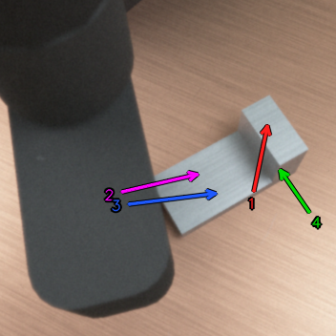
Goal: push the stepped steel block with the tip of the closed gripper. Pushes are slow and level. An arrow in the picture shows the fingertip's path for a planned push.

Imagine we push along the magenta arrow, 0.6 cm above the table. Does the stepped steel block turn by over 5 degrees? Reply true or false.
false

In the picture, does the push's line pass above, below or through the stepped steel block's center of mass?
Through it

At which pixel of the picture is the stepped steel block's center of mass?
(241, 162)

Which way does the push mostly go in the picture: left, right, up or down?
right
